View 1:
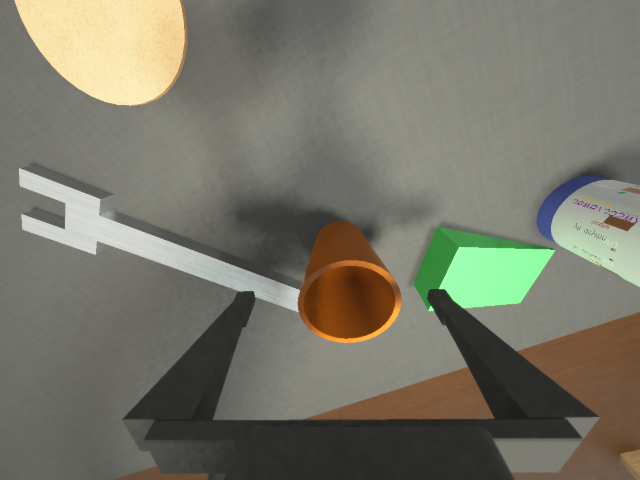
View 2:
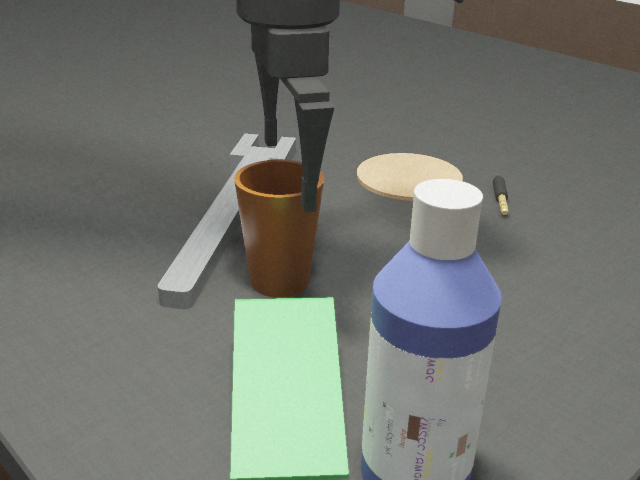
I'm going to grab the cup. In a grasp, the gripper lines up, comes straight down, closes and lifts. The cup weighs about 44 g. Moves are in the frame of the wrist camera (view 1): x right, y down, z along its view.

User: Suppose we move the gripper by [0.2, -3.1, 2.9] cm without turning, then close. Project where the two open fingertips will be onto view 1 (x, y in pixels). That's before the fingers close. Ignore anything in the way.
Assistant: [268, 242] and [412, 240]

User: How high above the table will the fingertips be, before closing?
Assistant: 4.4 cm

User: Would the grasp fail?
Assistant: Yes

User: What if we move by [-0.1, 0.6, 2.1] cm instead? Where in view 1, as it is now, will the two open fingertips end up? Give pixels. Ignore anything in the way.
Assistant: [262, 298] and [412, 297]

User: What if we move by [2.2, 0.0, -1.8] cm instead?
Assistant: [288, 303] and [485, 301]

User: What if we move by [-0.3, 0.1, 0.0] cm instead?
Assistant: [249, 298] and [421, 296]

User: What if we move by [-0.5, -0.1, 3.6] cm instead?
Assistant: [260, 283] and [398, 282]
